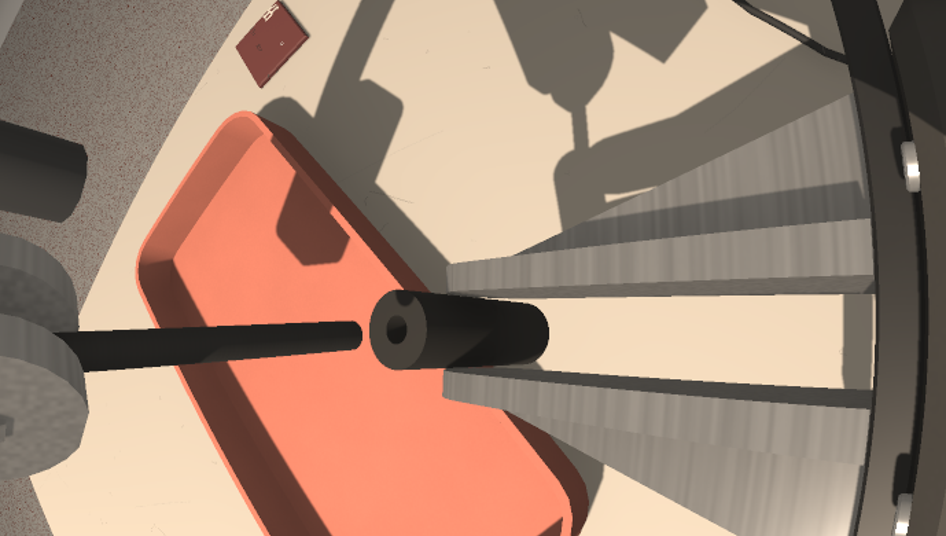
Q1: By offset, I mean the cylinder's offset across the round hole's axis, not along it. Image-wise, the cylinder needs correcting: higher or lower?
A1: Higher
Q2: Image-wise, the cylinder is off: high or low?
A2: Low
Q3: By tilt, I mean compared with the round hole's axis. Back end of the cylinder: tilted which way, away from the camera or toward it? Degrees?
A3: Toward the camera, 4°
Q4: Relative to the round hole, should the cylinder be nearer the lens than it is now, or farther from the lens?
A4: Farther
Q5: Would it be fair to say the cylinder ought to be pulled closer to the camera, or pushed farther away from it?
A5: pushed
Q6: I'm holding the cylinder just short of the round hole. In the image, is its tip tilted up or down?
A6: Up
